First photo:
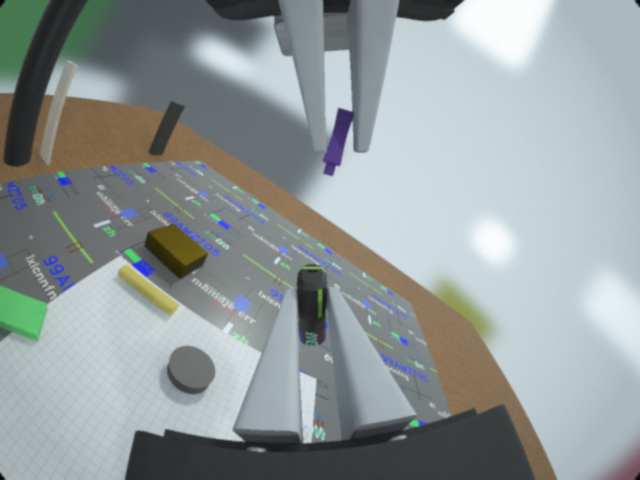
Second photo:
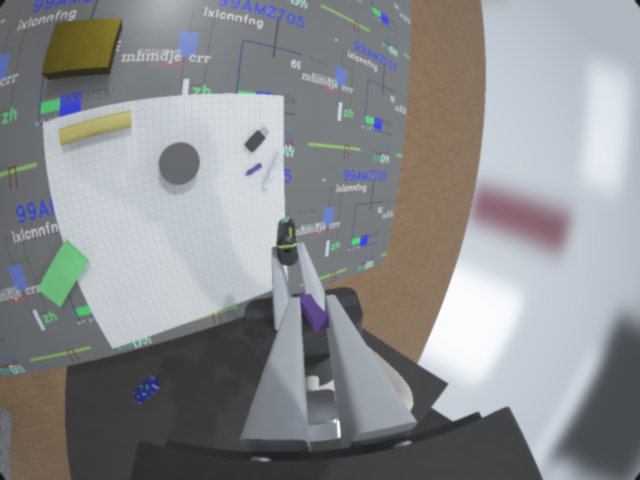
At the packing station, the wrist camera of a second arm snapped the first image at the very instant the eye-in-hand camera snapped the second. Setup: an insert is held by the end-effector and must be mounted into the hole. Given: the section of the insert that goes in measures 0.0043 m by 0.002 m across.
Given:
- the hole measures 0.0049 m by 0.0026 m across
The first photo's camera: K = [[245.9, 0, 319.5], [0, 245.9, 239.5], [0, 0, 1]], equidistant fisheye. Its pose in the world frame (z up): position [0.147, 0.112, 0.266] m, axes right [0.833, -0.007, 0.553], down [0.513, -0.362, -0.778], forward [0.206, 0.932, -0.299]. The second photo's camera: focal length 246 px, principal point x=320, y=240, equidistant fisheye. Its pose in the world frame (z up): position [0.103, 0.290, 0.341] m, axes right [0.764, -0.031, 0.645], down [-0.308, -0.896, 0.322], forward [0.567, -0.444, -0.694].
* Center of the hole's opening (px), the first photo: x=312, y=271
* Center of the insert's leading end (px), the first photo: x=328, y=175
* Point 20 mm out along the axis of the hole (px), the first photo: x=312, y=230
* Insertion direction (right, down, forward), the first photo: [-0.01, 0.93, 0.36]
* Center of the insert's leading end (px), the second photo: x=301, y=296
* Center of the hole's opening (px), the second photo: x=287, y=251
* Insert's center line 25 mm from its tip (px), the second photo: x=319, y=320
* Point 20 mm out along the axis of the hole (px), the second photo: x=287, y=267
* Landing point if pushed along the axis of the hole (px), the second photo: x=297, y=253
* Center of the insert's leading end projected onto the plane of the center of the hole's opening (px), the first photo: x=326, y=273
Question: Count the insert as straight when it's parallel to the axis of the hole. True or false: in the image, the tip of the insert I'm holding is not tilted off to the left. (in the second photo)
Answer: False
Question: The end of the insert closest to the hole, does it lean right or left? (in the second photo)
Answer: It leans left.
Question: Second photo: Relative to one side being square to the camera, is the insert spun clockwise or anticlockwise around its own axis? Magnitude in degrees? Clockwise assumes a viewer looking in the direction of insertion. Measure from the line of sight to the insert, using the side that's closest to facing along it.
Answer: Unclear from this view: probably between 58° clockwise and 17° clockwise. A closer look or another angle would help.
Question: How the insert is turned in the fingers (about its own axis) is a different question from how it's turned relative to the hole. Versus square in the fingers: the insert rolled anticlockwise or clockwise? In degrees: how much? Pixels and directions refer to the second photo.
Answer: Hard to tell from this view: somewhere between 21° clockwise and 20° anticlockwise. I'd look again from closer, or from another side.
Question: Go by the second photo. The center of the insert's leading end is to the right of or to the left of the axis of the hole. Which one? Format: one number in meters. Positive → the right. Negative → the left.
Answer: +0.007
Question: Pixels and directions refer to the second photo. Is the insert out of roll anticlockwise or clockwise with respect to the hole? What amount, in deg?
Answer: Unclear from this view: probably between 11° clockwise and 30° anticlockwise. I'd look again from closer, or from another side.
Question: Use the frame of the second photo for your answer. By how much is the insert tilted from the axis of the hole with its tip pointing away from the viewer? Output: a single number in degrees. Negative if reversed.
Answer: +13
